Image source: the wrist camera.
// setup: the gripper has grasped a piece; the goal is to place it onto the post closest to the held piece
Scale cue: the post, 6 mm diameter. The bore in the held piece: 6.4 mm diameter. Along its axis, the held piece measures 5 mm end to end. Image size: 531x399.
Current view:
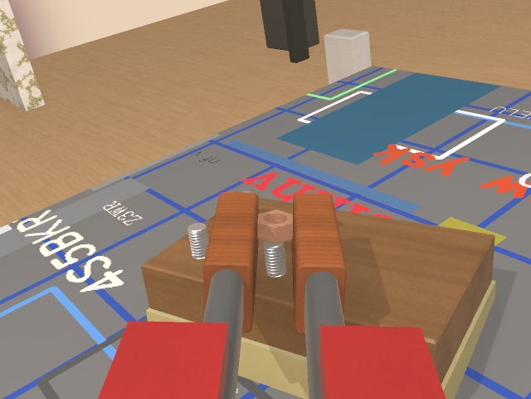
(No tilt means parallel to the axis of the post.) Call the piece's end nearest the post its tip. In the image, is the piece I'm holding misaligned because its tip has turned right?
No

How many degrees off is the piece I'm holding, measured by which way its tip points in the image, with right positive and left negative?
-6°

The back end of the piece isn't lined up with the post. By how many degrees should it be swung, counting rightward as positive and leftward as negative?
-6°

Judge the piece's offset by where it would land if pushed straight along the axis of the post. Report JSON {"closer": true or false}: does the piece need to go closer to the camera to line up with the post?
{"closer": false}

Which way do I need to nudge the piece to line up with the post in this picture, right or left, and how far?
Left, 0.7 mm

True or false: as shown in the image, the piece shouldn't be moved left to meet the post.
False

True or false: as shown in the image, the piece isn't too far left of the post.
True
